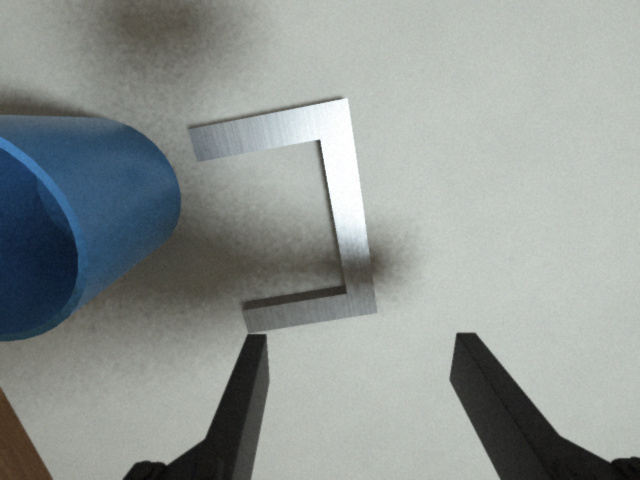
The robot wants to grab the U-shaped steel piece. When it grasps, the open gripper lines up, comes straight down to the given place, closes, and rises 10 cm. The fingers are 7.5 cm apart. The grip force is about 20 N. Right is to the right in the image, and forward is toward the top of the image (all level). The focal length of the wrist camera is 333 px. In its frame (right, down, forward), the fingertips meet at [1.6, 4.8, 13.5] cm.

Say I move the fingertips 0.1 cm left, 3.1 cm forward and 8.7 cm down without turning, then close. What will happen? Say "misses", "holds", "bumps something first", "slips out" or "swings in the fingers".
holds

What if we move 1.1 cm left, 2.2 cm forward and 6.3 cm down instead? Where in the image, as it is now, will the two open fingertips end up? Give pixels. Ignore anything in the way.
[263, 251] and [396, 250]

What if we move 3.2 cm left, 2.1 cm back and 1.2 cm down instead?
[204, 379] and [367, 378]

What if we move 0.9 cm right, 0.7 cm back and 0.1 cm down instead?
[292, 370] and [472, 369]

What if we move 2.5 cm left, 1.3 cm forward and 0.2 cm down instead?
[205, 329] and [393, 328]
